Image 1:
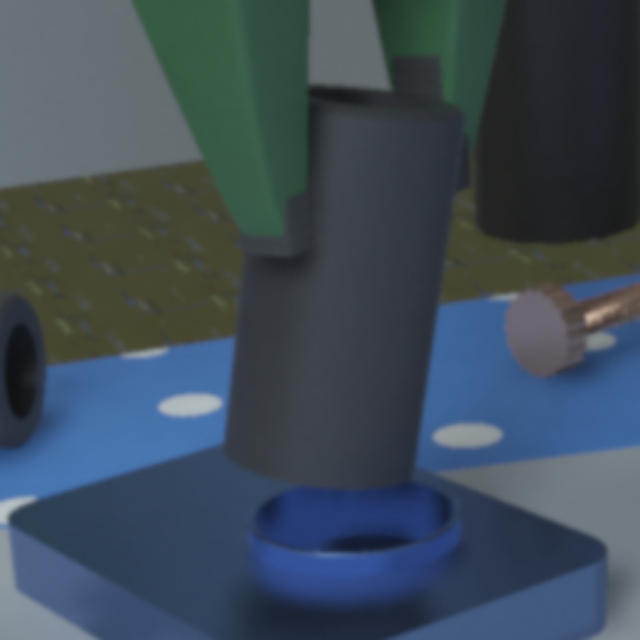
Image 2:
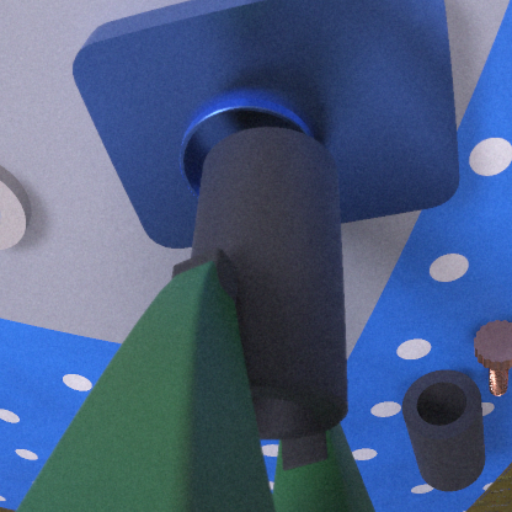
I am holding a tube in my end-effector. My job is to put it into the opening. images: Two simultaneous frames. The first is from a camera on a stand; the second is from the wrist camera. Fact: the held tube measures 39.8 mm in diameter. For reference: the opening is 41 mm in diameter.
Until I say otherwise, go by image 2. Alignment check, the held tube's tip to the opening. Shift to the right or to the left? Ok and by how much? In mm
6.8 mm left

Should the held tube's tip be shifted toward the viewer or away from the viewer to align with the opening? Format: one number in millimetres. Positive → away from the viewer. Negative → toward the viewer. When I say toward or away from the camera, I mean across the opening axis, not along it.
4.7

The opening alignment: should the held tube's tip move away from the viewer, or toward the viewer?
Away

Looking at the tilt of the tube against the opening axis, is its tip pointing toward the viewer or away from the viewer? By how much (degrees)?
10.9 deg toward

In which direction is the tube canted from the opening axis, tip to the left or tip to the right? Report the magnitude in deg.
0.5 deg left

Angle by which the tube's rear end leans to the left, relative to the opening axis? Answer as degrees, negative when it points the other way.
-0.5
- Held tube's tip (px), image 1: (318, 459)
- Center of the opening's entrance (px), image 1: (353, 513)
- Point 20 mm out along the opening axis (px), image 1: (349, 421)
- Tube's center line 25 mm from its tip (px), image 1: (333, 340)
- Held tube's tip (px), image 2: (270, 176)
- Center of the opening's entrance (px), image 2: (248, 166)
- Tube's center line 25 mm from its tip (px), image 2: (267, 245)
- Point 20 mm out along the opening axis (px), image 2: (244, 208)
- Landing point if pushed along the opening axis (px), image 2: (271, 155)
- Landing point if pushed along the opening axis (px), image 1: (321, 506)
